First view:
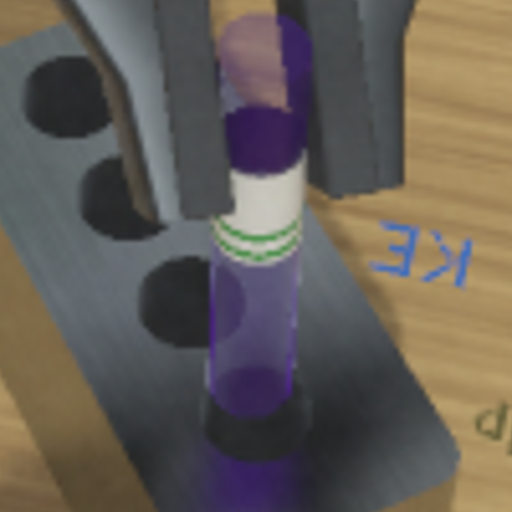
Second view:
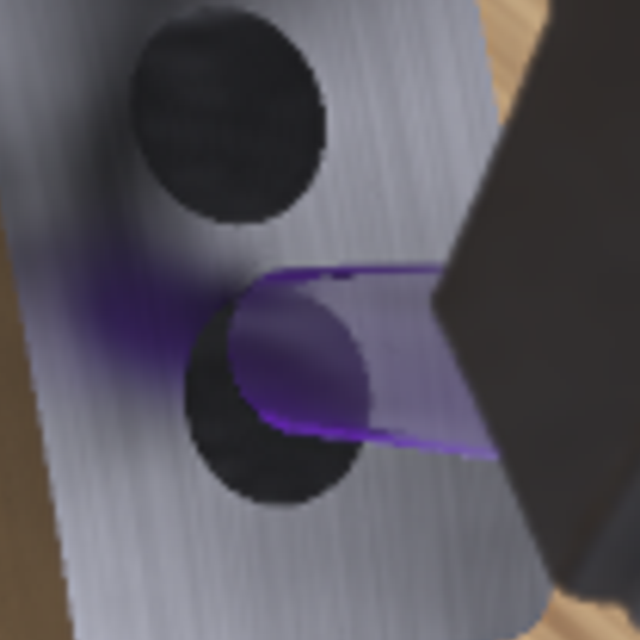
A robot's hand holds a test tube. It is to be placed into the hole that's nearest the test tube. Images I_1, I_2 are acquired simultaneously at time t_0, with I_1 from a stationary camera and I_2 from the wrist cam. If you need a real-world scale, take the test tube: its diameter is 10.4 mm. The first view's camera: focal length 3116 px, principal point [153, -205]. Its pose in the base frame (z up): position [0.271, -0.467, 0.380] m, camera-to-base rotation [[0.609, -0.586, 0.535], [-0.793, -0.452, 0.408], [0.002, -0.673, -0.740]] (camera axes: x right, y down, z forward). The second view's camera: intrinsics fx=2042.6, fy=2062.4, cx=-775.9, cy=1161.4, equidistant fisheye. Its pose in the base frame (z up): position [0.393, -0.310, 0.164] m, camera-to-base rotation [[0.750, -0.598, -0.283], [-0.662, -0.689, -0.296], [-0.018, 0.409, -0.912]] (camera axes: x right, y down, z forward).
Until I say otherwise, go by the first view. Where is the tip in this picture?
[249, 386]

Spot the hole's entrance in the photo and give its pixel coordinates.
[255, 413]

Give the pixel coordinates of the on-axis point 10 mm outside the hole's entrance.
[257, 370]

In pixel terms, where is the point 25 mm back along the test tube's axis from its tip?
[255, 266]

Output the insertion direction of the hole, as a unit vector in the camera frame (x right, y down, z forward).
[0.00, 0.67, 0.74]

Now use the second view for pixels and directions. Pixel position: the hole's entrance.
[279, 398]

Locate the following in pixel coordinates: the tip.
[292, 350]

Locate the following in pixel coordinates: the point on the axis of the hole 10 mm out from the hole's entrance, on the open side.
[355, 411]

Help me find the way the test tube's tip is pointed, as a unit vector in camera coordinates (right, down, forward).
[0.01, -0.37, 0.93]

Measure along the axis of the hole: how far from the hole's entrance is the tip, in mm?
1 mm

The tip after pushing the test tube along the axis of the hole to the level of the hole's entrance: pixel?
[282, 348]

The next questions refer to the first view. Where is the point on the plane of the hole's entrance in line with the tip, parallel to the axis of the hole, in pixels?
[249, 392]

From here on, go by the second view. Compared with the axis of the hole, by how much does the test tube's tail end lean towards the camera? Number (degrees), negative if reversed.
0

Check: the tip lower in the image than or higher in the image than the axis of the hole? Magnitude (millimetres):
3 mm higher

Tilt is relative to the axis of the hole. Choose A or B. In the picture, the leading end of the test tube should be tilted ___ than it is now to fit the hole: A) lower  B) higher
B

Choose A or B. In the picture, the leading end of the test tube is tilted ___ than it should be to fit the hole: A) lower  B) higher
A
